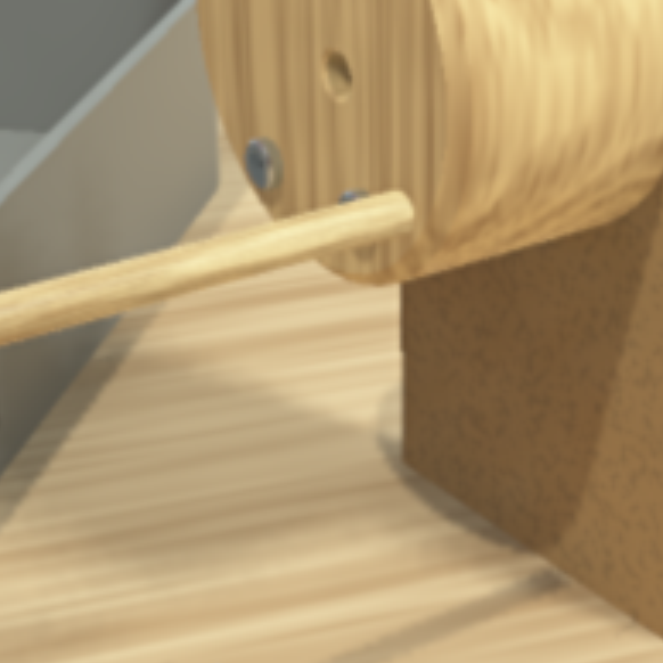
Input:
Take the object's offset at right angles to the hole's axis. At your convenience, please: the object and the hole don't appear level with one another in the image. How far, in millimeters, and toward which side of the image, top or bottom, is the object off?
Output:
Toward the bottom, 14.4 mm
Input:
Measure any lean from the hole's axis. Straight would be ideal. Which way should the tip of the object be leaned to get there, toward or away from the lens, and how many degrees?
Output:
Toward the lens, 2°
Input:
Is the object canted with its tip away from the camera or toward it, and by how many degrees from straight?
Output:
Tip away from the camera, 2°
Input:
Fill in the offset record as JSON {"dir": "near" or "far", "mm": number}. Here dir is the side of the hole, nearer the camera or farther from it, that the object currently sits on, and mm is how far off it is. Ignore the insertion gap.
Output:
{"dir": "near", "mm": 15.2}
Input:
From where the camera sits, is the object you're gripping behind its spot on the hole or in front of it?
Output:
In front
